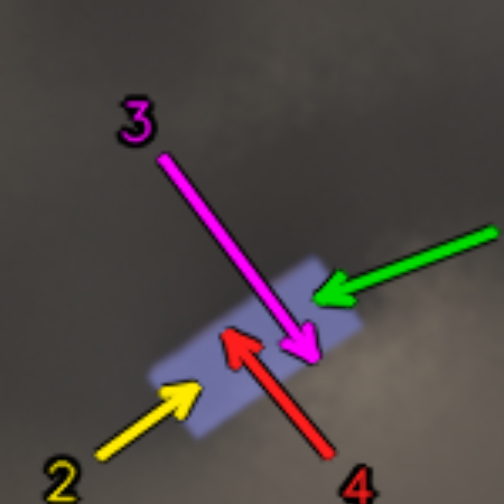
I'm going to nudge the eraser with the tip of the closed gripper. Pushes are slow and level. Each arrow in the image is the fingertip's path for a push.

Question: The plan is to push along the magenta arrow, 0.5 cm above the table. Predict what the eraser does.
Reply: It slides, and turns clockwise by about 50° (seen from above).
